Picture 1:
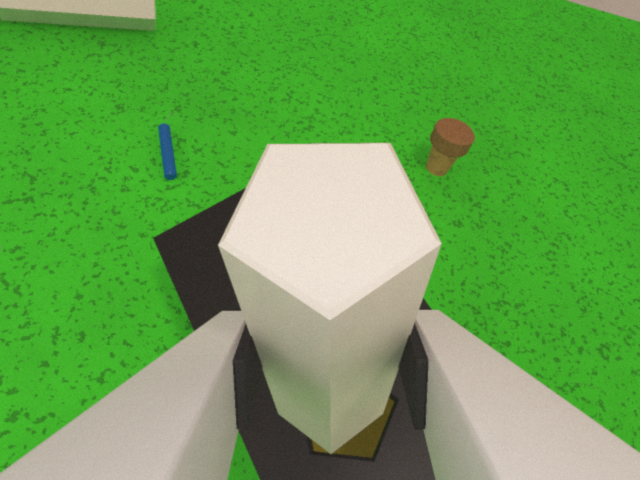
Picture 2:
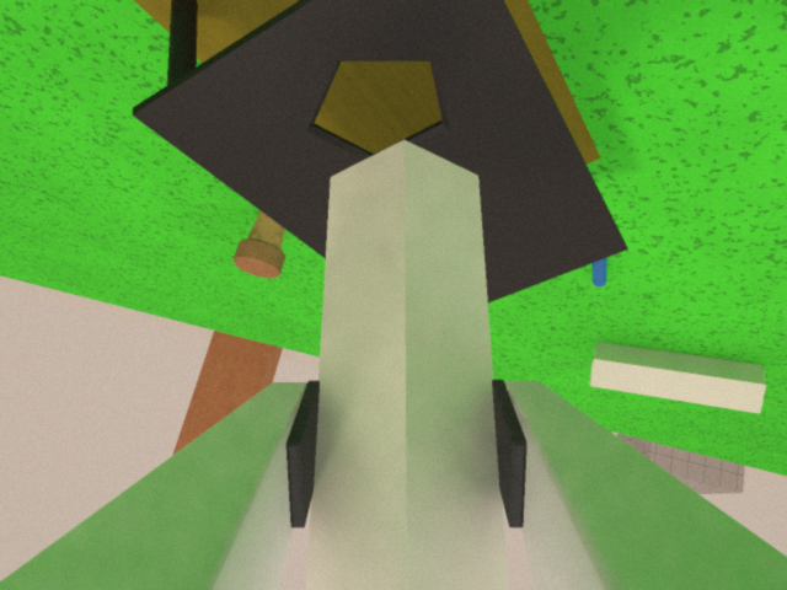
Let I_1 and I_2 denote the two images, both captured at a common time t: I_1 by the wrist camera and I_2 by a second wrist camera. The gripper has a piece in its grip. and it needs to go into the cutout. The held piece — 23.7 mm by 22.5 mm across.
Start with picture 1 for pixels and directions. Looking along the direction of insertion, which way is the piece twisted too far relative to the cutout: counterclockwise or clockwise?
clockwise
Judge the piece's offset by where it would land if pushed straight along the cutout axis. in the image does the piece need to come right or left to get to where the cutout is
right
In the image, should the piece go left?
No
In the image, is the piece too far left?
Yes
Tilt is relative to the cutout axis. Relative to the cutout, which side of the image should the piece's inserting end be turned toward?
Right
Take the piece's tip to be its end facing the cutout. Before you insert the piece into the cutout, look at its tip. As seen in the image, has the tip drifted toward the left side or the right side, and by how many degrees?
The left side, 8 degrees
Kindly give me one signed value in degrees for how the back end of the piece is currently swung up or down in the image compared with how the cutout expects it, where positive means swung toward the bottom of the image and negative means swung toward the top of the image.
-2°
